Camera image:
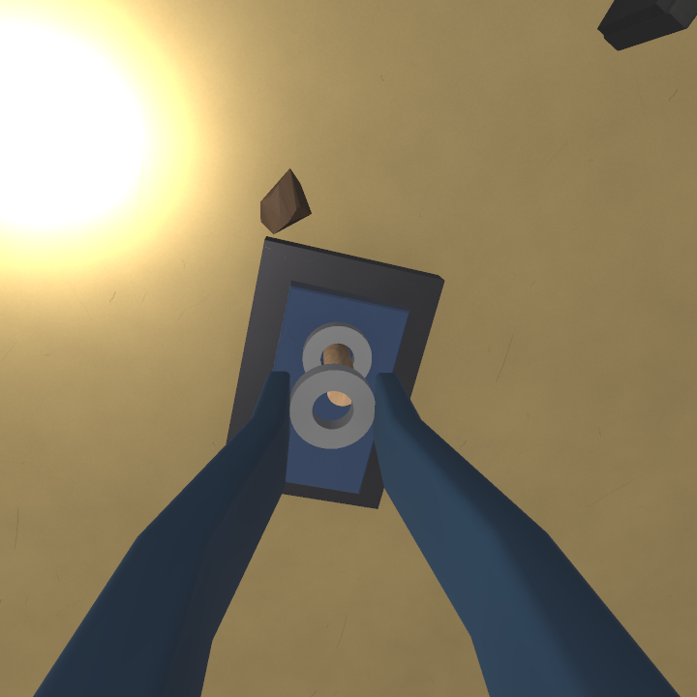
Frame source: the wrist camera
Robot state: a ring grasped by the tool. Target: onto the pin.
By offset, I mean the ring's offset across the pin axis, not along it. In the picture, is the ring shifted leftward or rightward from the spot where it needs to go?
It's shifted leftward.
